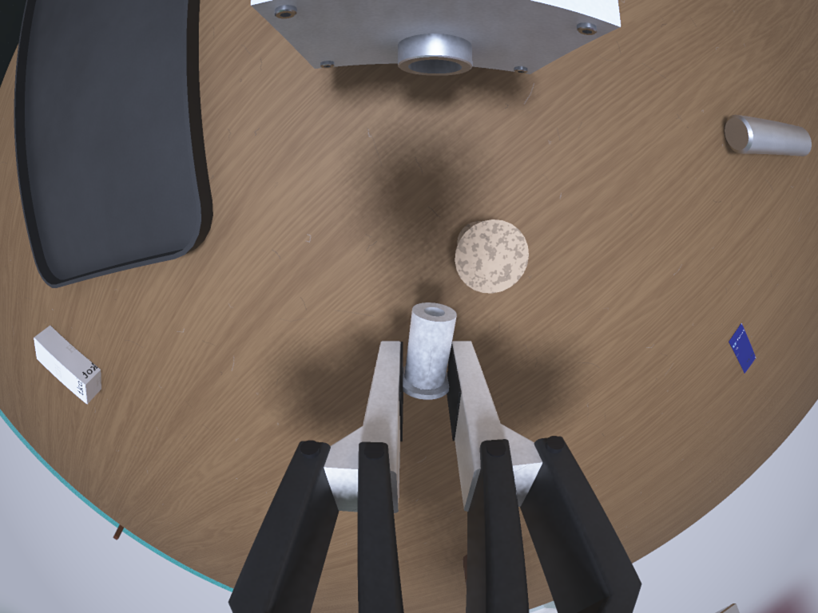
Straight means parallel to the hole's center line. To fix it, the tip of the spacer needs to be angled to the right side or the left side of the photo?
It needs to be angled to the left side.
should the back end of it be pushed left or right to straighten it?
right
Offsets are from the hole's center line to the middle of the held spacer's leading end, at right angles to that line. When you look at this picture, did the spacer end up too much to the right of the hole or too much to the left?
right
